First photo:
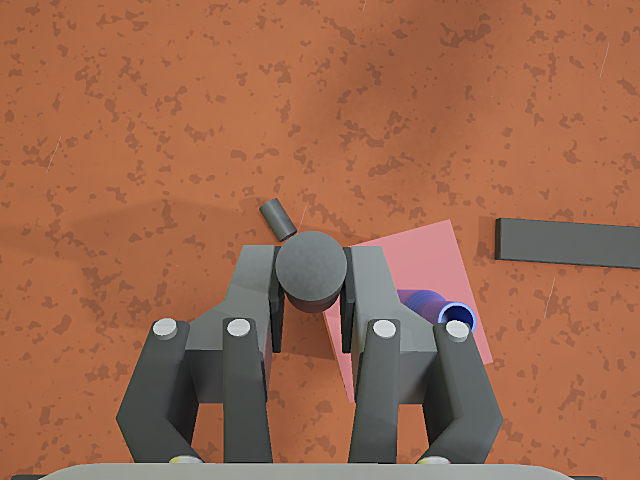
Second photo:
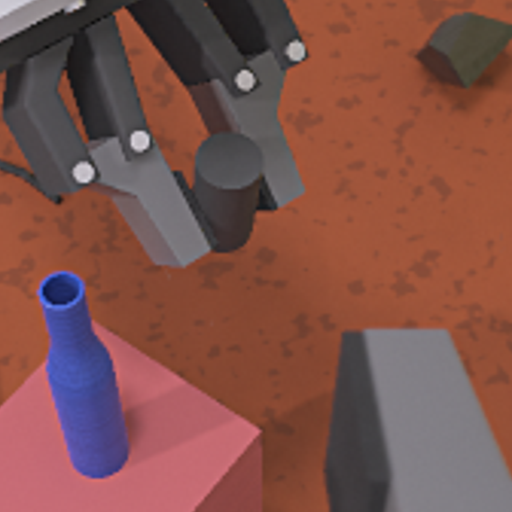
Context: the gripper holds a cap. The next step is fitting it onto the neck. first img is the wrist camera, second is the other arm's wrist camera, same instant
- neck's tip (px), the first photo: [457, 321]
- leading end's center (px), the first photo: [312, 285]
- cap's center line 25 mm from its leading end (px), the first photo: [311, 268]
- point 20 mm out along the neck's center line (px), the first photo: [483, 327]
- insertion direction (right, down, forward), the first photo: [-0.02, 0.11, 0.99]
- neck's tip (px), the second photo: [61, 289]
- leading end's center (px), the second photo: [220, 226]
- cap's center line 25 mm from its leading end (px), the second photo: [228, 168]
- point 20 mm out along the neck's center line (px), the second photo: [49, 239]
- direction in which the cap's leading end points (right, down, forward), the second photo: [-0.03, 0.47, 0.88]
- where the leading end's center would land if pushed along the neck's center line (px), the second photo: [221, 231]
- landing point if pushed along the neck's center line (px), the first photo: [312, 285]

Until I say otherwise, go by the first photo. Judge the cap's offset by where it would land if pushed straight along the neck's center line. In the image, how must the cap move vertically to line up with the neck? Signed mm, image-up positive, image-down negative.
-10 mm

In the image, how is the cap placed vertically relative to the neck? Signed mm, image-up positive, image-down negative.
+10 mm

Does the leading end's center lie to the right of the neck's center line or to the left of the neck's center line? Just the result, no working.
left

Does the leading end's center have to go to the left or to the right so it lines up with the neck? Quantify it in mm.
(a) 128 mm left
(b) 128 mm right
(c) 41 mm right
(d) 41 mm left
c

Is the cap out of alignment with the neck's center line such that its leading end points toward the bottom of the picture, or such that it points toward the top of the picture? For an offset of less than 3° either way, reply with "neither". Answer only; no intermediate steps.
down

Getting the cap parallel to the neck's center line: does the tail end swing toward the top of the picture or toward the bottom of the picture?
down

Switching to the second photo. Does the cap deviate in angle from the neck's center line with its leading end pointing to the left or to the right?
left

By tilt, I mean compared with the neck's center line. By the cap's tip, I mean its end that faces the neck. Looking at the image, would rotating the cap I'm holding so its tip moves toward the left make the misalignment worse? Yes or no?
Yes
